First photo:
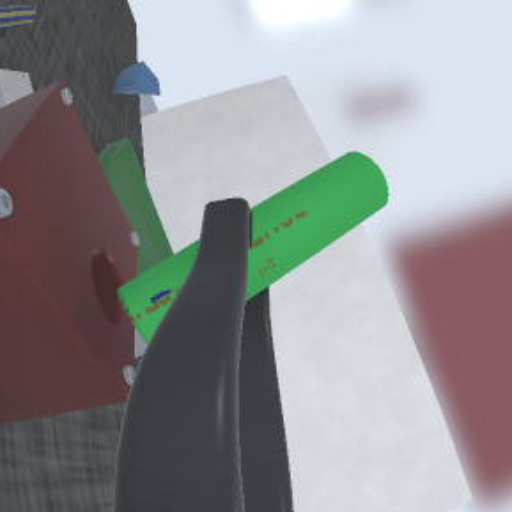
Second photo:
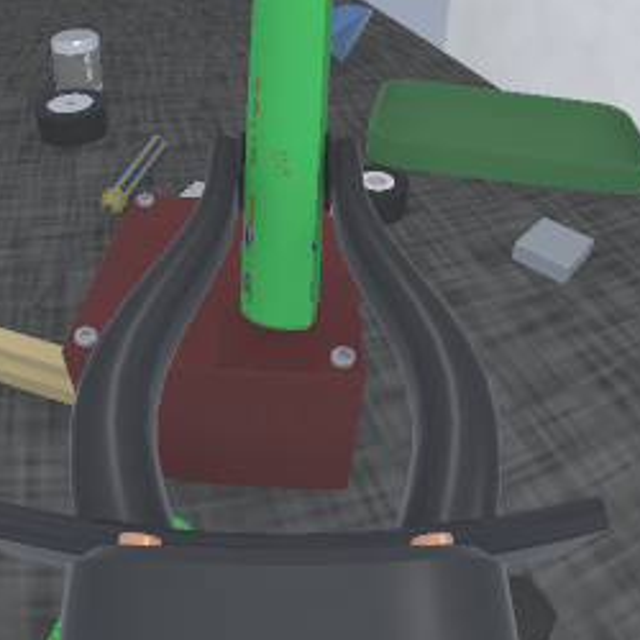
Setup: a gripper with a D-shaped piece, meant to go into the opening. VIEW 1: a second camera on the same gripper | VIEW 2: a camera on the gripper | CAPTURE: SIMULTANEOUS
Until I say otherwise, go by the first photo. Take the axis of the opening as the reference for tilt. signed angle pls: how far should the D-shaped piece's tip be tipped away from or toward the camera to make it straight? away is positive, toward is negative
+18°
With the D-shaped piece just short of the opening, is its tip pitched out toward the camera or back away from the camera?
Out toward the camera
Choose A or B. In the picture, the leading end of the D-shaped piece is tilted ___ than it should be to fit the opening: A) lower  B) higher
A
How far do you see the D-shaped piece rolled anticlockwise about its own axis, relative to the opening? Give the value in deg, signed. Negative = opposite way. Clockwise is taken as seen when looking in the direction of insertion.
-7
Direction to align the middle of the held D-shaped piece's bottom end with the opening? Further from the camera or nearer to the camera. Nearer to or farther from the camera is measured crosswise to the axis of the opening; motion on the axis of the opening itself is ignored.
further
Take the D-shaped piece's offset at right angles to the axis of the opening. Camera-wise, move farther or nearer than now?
Farther
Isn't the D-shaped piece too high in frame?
No
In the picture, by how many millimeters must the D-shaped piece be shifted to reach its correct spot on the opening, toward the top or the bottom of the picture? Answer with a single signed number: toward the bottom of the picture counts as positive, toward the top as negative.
-13.3 mm
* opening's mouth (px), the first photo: (110, 287)
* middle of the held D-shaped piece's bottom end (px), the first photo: (136, 325)
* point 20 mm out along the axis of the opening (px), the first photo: (166, 271)
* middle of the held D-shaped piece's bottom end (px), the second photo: (288, 314)
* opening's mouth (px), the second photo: (289, 292)
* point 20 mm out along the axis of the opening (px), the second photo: (290, 237)
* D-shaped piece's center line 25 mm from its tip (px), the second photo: (291, 218)
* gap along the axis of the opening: 9.6 mm
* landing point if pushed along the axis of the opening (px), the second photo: (287, 339)
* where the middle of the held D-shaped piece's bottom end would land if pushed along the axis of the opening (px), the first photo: (107, 333)
